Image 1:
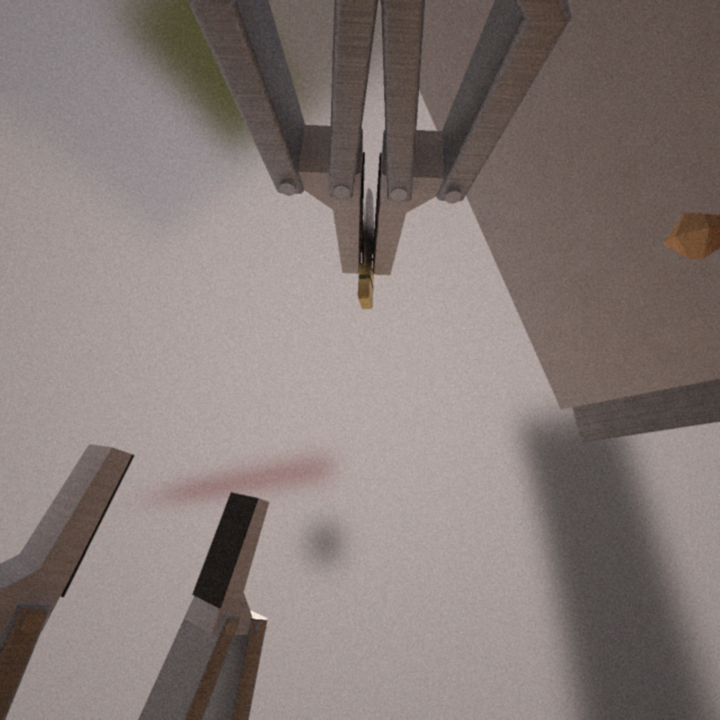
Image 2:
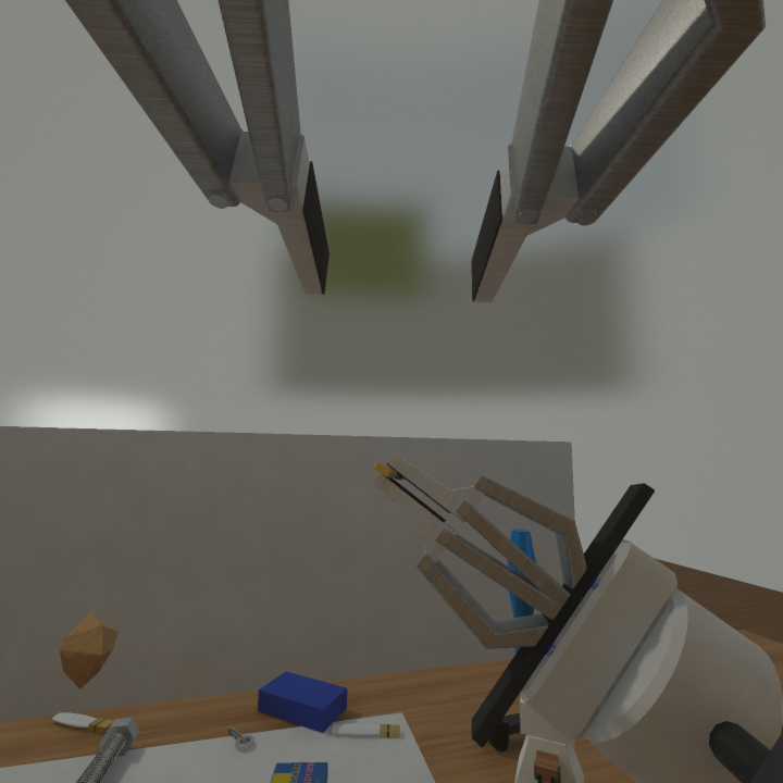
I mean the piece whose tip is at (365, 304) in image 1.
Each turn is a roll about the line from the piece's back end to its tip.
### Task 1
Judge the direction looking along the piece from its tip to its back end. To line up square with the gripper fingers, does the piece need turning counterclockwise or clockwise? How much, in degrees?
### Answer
clockwise, 10.7°
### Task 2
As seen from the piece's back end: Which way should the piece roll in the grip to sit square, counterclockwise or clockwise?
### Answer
counterclockwise
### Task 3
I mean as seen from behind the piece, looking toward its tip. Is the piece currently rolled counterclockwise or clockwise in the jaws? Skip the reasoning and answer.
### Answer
clockwise
